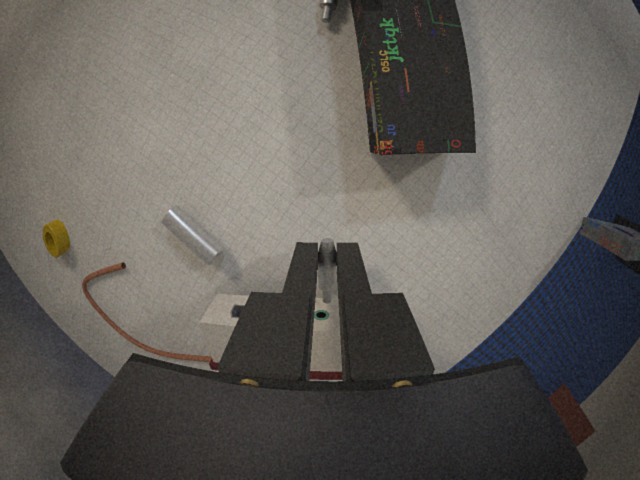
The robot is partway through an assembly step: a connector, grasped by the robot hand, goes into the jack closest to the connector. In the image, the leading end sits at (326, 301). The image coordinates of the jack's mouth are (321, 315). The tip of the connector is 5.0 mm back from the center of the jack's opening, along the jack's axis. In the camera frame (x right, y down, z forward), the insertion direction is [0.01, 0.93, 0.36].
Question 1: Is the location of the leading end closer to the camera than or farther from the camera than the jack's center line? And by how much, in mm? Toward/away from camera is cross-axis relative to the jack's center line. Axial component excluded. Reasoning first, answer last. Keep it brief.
Leading end at (326, 301), jack at (321, 315)
Gap along the axis ≈ 5.0 mm
Pushed straight in, it lands at (326, 308)
Its miss has a component of 6.8 px farther from the camera
Scale that way ≈ 1.01 px/mm
Offset = 6.8 / 1.01 = 6.7 mm
Answer: 6.7 mm farther

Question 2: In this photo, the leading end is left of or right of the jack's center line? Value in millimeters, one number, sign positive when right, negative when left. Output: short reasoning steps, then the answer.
Leading end at (326, 301), jack at (321, 315)
Gap along the axis ≈ 5.0 mm
Pushed straight in, it lands at (326, 308)
Its miss has a component of 5.6 px right
Scale that way ≈ 1.67 px/mm
Offset = 5.6 / 1.67 = 3.4 mm
Answer: +3.4
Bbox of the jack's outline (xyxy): [316, 312, 326, 318]
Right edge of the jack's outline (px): (326, 315)
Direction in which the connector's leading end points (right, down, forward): [0.01, 0.93, 0.36]
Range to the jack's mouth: 15.3 cm
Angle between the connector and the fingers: 90°
